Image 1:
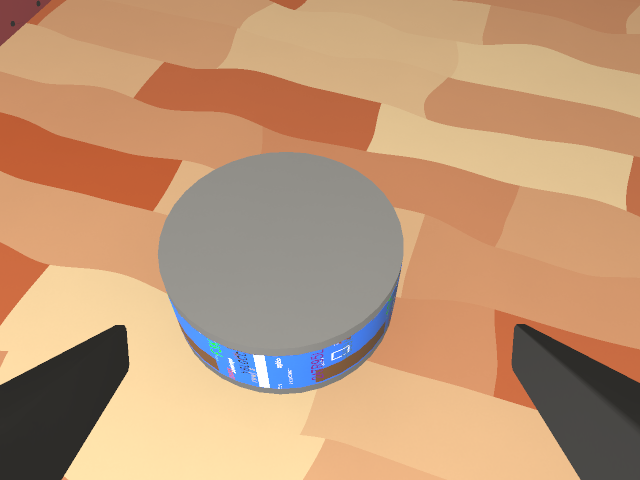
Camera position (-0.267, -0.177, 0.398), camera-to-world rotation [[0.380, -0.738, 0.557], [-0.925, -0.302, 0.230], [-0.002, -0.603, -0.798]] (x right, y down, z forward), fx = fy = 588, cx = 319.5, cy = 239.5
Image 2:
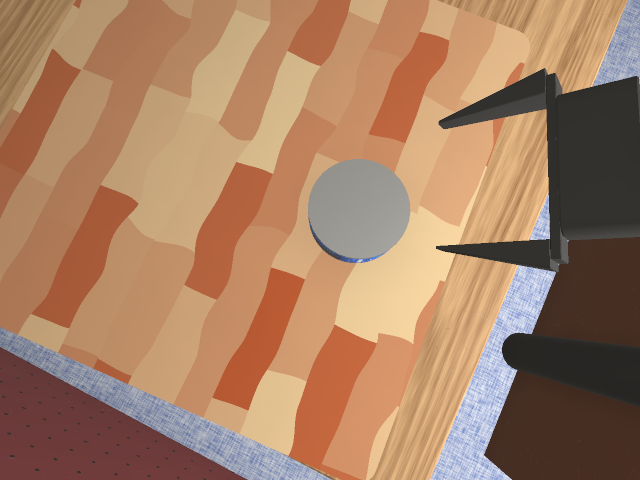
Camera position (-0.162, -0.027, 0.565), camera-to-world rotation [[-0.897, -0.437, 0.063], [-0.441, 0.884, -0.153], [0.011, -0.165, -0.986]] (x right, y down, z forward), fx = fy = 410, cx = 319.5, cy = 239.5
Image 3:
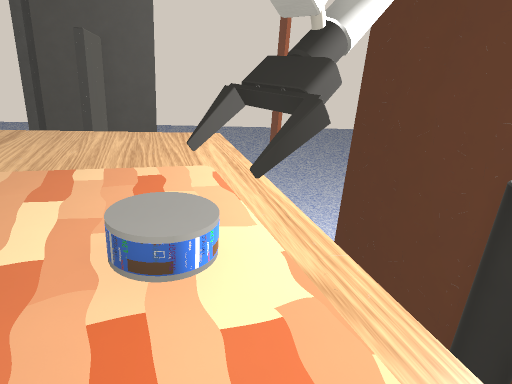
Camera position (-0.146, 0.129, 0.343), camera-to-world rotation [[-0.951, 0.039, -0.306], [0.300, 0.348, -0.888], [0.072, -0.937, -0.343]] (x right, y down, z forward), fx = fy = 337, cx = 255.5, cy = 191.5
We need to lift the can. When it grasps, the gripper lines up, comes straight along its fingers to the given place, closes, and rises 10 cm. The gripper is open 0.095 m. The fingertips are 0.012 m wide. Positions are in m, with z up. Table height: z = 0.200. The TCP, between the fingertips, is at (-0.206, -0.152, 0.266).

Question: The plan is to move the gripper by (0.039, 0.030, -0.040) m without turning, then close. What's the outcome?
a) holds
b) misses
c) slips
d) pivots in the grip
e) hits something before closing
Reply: a

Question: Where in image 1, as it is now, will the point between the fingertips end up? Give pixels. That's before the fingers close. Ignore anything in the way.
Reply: (284, 275)

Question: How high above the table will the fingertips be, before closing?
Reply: 0.026 m

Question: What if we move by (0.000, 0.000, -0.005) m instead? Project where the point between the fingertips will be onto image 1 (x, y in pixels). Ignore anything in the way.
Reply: (320, 355)

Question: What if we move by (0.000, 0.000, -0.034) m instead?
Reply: (320, 399)

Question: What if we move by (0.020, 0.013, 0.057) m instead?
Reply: (298, 103)

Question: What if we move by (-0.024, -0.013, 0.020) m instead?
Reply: (335, 425)

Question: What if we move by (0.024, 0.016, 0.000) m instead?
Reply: (299, 252)

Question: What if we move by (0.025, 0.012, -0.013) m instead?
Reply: (316, 280)

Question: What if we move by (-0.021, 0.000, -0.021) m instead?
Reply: (289, 452)
